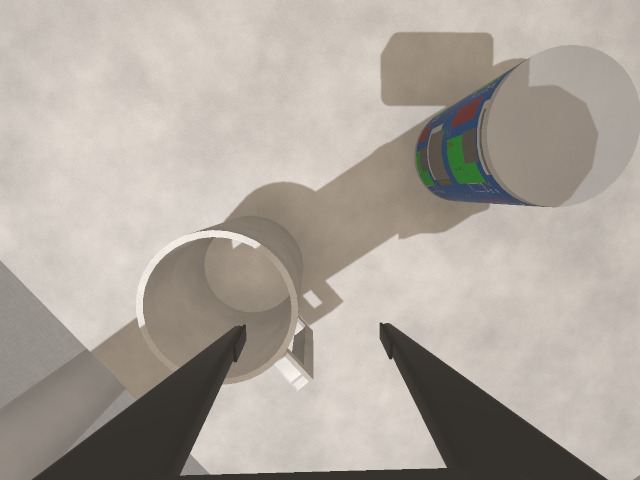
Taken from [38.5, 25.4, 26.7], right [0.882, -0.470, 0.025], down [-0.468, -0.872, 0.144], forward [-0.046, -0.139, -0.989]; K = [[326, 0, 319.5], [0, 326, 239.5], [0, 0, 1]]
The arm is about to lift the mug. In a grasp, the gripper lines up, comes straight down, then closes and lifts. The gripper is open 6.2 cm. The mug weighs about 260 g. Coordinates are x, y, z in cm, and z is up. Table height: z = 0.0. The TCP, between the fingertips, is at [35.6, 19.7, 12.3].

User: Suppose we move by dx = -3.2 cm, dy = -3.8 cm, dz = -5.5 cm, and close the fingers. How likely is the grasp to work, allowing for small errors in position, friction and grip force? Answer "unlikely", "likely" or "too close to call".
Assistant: too close to call

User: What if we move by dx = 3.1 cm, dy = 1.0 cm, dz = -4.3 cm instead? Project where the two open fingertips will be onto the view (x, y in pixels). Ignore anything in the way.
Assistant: [297, 262] and [402, 261]

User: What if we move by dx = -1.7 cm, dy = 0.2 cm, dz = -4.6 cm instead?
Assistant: [235, 311] and [337, 309]

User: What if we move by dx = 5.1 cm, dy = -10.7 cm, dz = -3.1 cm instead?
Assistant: [420, 420] and [522, 418]

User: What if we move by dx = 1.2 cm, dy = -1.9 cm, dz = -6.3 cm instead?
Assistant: [295, 306] and [388, 305]

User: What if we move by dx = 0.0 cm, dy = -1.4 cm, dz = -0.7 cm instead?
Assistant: [262, 350] and [388, 347]

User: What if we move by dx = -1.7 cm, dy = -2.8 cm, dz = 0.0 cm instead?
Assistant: [245, 396] and [374, 393]

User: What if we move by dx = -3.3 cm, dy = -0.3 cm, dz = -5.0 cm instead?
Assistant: [218, 327] and [318, 325]

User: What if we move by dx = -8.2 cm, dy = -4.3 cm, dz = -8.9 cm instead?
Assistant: [204, 378] and [285, 377]
